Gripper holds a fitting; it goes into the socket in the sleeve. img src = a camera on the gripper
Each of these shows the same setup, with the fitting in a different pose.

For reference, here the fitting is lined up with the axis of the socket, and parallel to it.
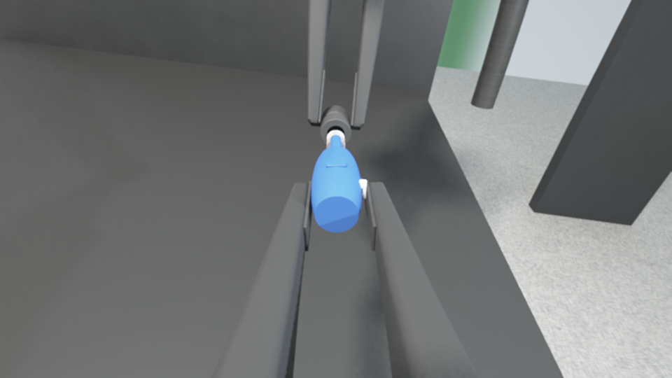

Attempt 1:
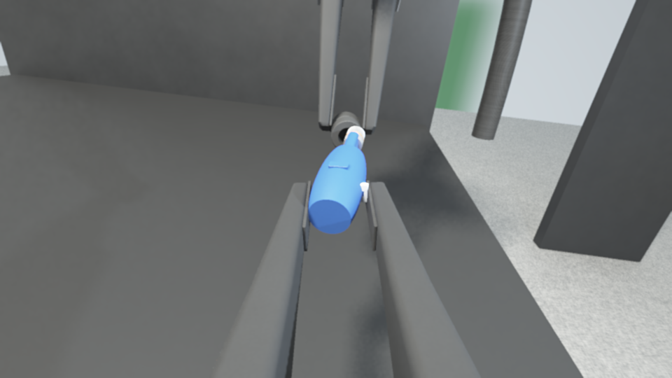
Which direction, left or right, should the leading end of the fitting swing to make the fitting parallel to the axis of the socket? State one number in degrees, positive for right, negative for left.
-13
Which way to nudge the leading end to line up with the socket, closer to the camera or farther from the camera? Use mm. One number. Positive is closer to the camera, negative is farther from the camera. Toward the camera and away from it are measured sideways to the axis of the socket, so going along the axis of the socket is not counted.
-1
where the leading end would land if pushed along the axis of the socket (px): [355, 132]

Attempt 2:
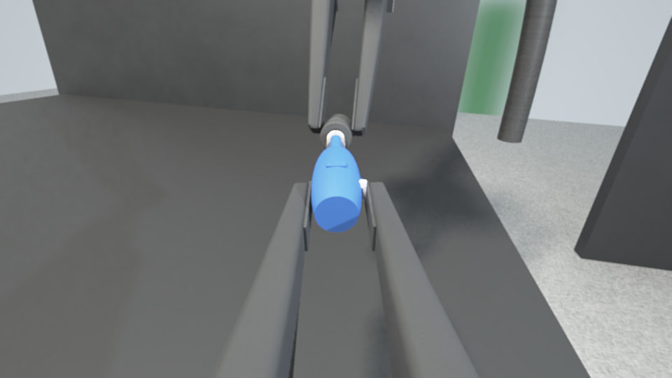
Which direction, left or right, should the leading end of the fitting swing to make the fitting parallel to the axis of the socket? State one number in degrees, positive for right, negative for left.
5
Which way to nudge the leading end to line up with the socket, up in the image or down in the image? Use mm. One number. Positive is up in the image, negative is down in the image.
0
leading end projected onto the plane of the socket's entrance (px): [335, 137]

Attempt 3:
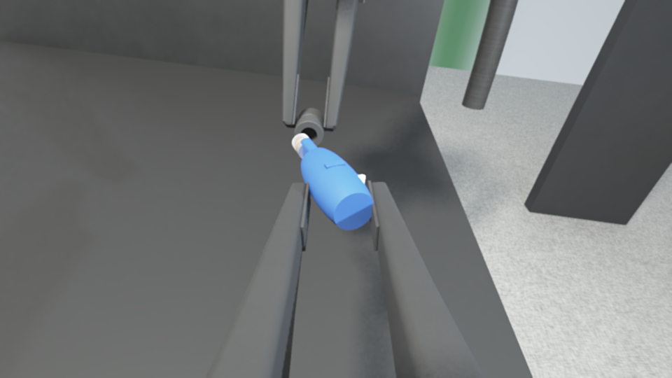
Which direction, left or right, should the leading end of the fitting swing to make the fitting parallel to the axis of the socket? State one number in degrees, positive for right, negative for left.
20
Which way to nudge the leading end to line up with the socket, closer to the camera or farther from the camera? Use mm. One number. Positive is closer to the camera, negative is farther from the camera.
-3
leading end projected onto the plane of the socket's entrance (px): [303, 129]

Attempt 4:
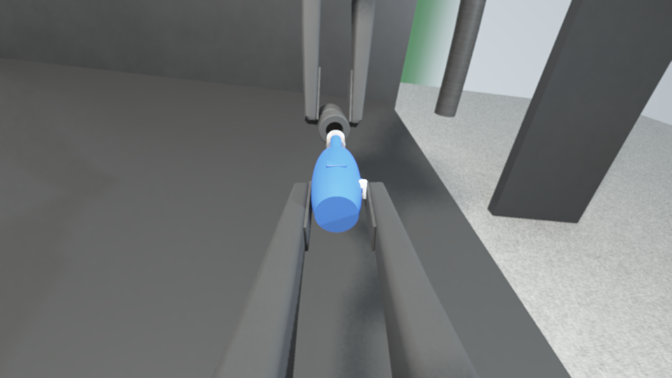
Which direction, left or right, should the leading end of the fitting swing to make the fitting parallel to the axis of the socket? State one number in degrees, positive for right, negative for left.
-7
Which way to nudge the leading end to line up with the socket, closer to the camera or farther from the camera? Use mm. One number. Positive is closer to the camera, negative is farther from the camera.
2
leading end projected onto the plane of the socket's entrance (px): [334, 134]

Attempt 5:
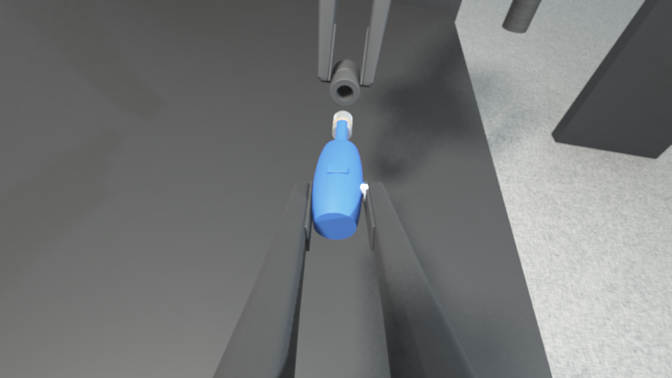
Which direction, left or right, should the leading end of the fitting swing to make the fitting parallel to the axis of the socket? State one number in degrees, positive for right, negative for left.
0
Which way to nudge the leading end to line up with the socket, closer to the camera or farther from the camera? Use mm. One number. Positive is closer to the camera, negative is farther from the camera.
0
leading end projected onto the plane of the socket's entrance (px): [344, 93]

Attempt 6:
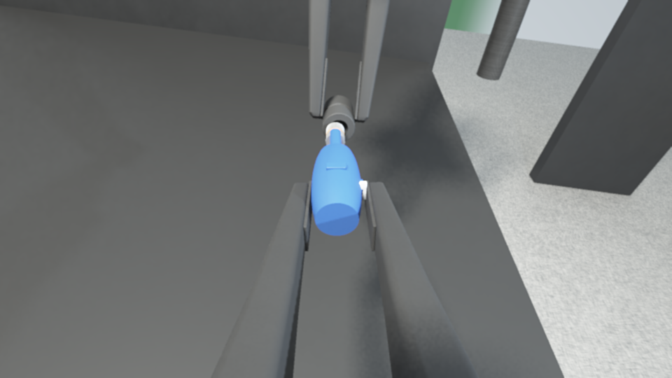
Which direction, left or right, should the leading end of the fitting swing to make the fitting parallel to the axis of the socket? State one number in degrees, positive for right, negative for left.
0
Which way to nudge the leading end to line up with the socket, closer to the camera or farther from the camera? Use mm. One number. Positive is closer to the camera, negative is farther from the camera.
1
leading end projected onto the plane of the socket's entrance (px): [335, 129]

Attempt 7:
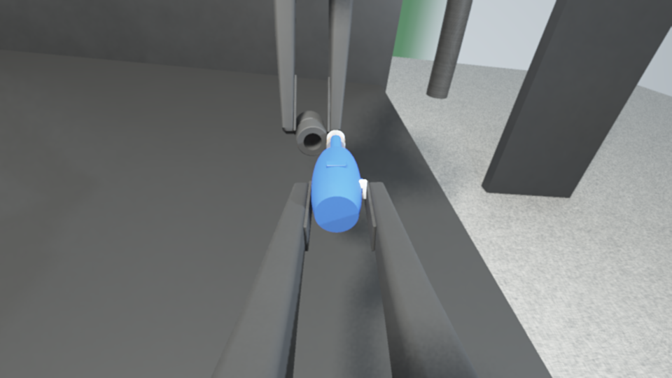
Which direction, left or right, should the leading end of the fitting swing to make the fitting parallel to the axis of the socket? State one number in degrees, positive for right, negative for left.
-8
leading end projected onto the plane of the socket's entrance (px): [335, 137]
